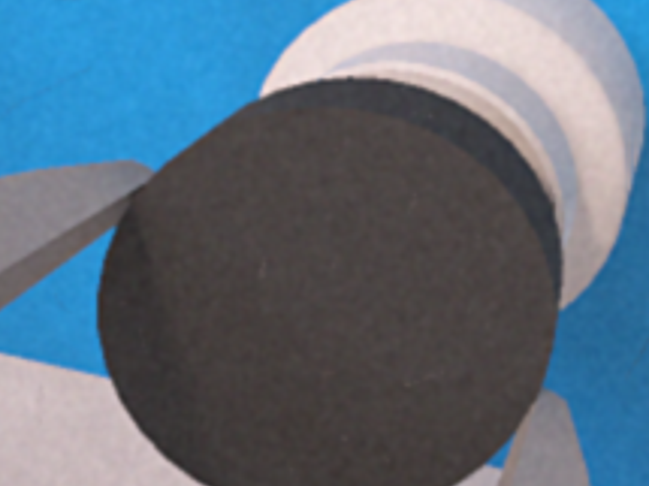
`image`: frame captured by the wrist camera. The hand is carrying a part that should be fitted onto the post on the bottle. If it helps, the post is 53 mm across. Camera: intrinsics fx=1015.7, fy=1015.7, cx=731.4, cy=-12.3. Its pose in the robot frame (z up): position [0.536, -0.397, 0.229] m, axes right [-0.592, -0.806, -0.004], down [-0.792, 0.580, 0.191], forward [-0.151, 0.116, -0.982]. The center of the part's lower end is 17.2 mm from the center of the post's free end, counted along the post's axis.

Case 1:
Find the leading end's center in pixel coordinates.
x=362, y=269
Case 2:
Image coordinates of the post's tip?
x=400, y=220
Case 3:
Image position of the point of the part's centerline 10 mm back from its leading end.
x=342, y=301
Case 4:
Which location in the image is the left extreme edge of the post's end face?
x=245, y=220
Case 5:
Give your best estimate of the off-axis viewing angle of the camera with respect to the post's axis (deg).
29.5
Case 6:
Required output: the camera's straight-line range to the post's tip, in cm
17.8 cm
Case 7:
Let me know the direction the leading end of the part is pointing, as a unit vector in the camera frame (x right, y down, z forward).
[-0.09, -0.17, 0.98]
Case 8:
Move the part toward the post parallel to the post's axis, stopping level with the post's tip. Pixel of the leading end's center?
x=400, y=220
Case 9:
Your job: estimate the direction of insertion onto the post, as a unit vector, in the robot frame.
[0.00, 0.00, -1.00]
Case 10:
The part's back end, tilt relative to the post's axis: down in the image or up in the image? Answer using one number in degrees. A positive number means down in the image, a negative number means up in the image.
-1.1
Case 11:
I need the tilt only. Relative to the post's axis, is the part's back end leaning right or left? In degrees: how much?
5.4° right
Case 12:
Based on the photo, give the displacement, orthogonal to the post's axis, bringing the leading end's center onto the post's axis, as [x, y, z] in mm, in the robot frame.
[-0.1, 0.1, 0.0]
